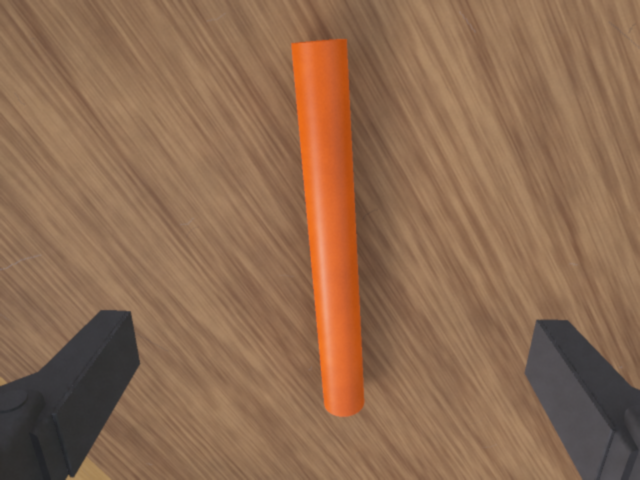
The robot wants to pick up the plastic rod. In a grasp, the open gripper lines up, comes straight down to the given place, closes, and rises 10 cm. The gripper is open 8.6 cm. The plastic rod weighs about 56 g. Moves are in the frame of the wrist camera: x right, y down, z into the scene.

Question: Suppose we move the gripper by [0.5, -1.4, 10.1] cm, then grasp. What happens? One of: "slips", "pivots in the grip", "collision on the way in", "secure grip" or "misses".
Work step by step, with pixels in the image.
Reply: Open fingertips: [237, 258] and [438, 262]
Their height above the table: 2.4 cm
Way in: clear.
Between the pads: nothing. They close 0.3 cm short of it.
Answer: misses

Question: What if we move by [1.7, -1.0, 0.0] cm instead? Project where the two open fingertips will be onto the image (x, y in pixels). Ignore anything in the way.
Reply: [211, 292] and [606, 300]

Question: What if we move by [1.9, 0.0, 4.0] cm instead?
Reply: [250, 311] and [536, 317]

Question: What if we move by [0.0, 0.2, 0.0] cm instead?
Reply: [136, 345] and [529, 354]

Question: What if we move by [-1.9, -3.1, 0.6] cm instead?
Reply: [64, 200] and [434, 206]
